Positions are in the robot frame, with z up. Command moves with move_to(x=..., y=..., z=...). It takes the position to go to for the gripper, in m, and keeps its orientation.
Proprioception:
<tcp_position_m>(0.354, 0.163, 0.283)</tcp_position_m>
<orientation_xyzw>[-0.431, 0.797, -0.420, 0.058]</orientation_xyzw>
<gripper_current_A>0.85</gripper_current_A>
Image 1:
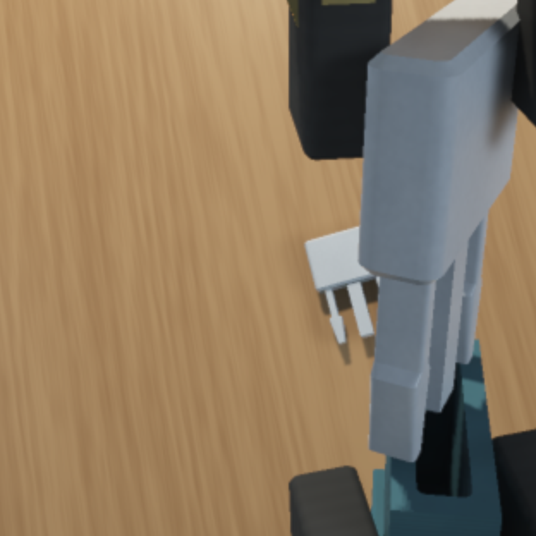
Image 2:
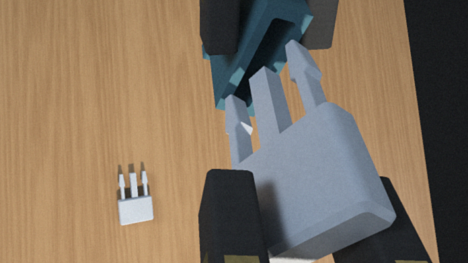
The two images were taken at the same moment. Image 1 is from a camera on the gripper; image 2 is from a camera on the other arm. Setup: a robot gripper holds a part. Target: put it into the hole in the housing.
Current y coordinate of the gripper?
0.163
